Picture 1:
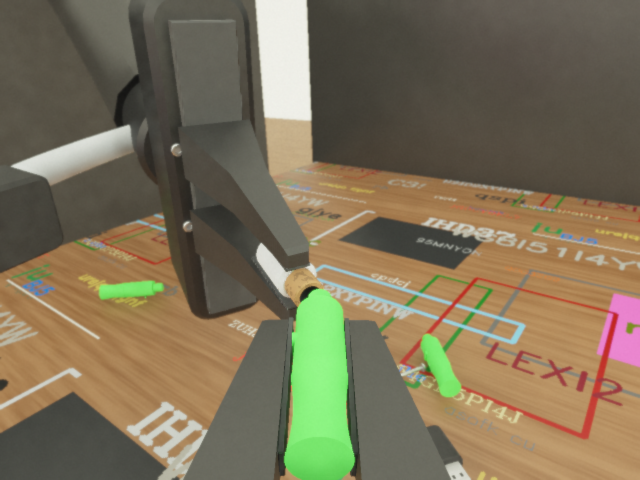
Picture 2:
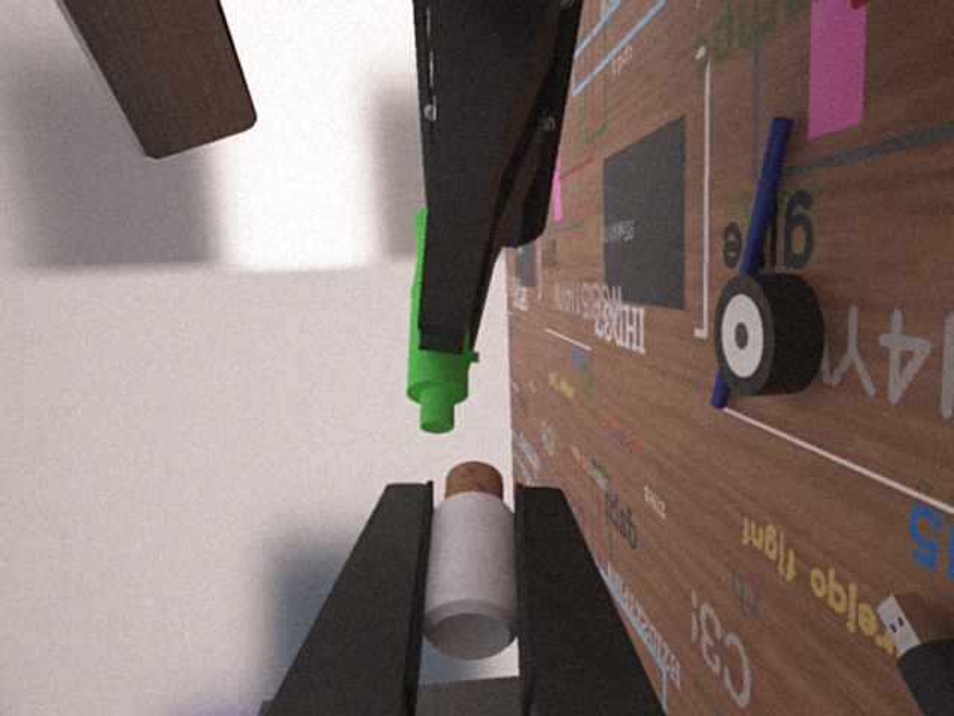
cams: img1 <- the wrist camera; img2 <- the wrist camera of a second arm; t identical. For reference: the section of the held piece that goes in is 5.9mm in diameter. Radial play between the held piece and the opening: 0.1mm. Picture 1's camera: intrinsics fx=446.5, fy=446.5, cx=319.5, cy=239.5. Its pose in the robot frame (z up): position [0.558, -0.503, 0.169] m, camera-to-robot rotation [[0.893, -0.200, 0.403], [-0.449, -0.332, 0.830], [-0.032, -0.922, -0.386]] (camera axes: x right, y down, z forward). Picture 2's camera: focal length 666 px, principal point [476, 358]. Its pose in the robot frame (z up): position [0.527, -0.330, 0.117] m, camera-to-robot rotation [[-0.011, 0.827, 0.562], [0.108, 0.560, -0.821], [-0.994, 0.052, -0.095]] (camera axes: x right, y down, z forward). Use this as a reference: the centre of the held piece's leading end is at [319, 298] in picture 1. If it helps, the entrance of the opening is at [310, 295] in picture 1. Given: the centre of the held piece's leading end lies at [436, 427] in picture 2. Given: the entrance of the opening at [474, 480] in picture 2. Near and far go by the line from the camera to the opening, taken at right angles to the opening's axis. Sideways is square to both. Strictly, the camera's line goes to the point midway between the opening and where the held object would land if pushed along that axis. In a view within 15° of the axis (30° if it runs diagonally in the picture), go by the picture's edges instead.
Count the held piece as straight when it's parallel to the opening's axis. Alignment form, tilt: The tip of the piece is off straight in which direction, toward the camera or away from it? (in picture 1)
The tip is off straight by 16.2° away from the camera.
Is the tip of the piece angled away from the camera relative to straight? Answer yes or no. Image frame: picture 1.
yes
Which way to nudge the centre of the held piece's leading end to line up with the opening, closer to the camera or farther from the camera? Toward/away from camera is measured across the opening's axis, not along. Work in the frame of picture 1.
Farther
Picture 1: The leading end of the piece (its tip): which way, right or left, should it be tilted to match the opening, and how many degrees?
Left, 21.8°
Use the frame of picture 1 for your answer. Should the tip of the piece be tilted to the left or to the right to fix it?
The tip should be tilted to the left.
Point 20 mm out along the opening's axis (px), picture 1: [346, 341]
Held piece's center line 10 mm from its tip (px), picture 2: [438, 374]
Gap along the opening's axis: 0.0100 m
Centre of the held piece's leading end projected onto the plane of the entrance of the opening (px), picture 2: [432, 469]
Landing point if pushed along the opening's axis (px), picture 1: [302, 277]
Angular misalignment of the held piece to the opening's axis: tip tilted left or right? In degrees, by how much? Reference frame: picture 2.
Right, 3.0 degrees
